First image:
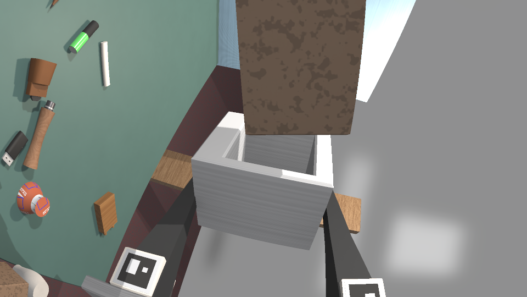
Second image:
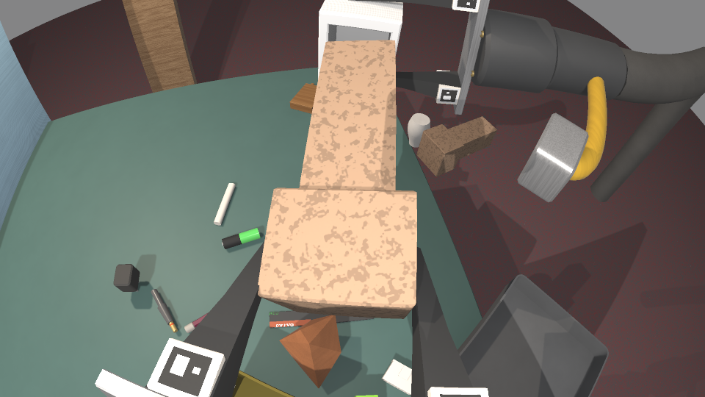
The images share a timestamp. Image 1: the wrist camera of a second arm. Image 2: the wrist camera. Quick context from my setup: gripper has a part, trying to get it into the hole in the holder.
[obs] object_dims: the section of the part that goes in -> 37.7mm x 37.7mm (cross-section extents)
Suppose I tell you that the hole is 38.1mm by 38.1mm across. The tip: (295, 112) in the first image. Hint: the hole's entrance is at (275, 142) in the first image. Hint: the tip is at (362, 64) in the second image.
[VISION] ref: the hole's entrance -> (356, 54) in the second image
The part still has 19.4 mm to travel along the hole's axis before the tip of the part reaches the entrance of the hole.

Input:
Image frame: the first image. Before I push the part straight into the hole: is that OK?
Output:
Not yet. Tilt the part's tail end 7° to the right and 4° away from the viewer, pivoting on its tip. Turn it 9° clockwise, as seen from its tail end. Shift the part 6.4 mm to the left and 5.7 mm away from the viewer. Then guide it straight in.
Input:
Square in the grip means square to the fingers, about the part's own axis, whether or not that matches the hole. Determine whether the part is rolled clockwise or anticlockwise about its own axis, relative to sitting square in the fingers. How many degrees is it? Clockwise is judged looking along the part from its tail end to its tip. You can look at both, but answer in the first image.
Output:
anticlockwise, 9°
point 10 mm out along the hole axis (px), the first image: (278, 123)
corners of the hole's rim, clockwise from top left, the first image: (247, 118), (315, 131), (313, 174), (224, 156)
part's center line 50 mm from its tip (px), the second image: (357, 132)
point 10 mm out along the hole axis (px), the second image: (354, 62)
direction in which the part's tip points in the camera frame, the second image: [0.07, -0.91, 0.42]
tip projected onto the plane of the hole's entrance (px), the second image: (366, 46)
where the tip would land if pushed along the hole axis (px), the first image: (288, 150)
